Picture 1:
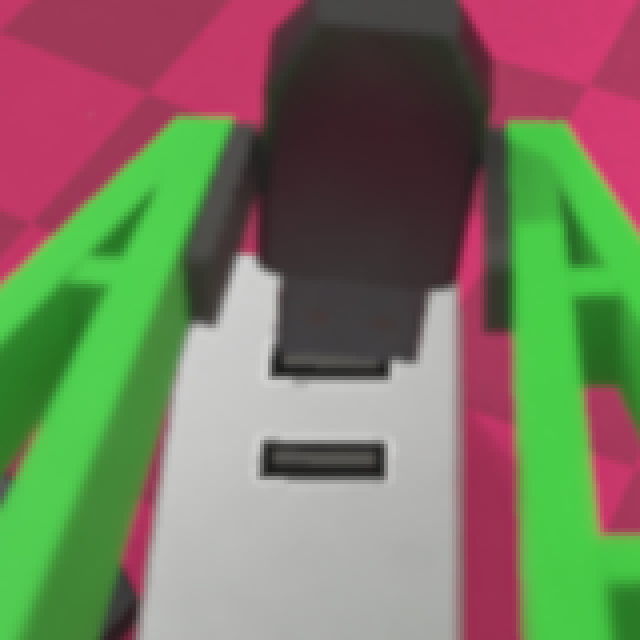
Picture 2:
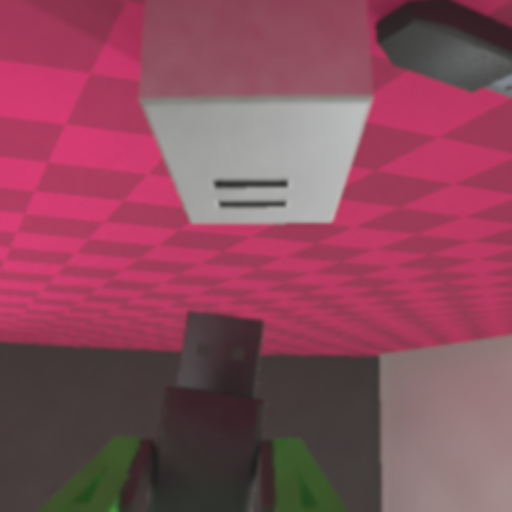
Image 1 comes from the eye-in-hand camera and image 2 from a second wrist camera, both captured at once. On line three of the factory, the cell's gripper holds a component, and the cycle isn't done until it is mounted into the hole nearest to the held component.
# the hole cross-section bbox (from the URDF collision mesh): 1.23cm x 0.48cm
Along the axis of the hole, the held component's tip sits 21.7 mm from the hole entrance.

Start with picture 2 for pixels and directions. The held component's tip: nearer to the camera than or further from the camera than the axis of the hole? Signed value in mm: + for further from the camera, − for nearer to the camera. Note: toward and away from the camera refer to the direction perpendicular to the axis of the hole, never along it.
-0.4

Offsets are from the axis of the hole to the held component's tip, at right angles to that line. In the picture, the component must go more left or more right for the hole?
More right

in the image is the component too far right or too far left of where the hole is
too far left

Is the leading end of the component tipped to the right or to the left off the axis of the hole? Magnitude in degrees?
Right, 7.9°

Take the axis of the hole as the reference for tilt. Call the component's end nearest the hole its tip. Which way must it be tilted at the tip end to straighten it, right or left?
left
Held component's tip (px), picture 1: (347, 337)
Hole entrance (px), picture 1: (323, 461)
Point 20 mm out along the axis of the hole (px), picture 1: (303, 343)
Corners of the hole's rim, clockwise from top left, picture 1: (260, 438), (388, 441), (387, 483), (256, 480)
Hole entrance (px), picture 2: (250, 183)
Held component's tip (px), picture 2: (226, 316)
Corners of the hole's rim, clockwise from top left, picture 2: (212, 179), (289, 178), (288, 187), (214, 188)
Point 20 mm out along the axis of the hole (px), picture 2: (251, 306)
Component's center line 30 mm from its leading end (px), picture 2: (200, 508)
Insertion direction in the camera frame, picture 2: [-0.01, -0.97, 0.23]
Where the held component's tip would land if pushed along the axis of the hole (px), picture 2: (227, 182)
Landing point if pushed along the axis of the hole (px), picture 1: (363, 466)

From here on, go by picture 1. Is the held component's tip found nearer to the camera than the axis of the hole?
Yes
